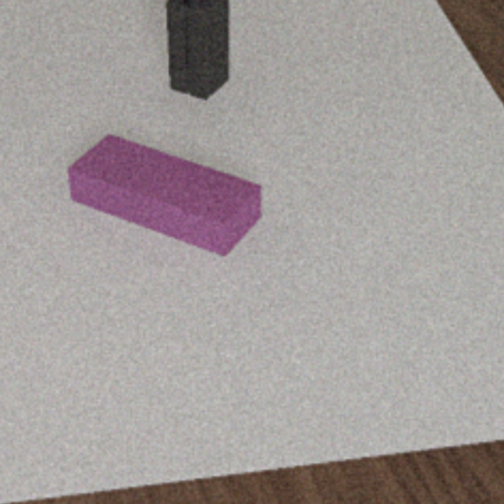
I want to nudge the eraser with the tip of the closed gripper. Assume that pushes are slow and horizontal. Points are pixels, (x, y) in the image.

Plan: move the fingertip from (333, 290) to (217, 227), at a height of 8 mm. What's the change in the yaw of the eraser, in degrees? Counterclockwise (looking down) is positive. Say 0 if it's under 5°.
0
